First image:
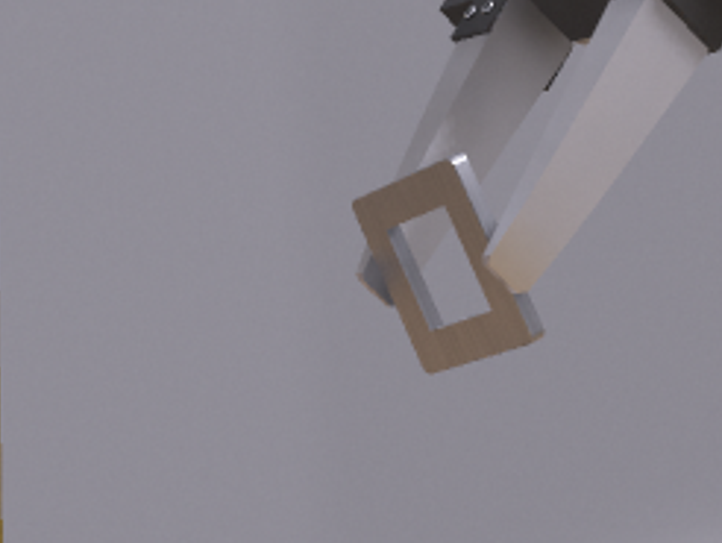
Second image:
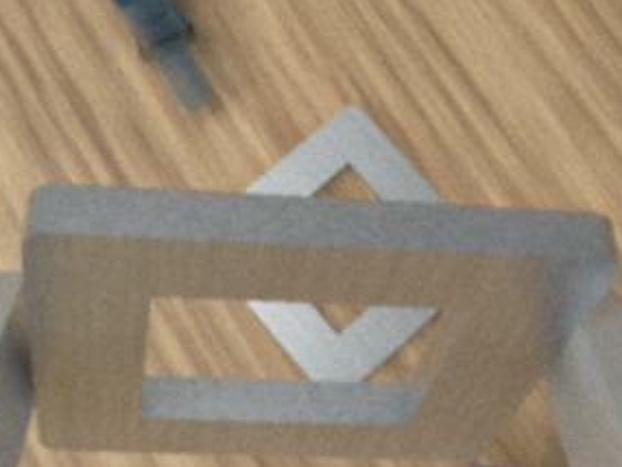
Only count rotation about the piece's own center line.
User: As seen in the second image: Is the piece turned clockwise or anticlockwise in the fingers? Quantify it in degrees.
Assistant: 7.8° clockwise
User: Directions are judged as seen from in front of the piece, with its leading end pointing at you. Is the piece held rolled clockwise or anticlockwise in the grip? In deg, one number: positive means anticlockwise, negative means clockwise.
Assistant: 7.8
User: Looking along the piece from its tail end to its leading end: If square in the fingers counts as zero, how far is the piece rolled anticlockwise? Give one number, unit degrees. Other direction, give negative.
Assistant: -7.8
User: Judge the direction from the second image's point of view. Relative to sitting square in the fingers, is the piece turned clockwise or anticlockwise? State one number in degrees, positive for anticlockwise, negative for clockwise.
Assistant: -7.8
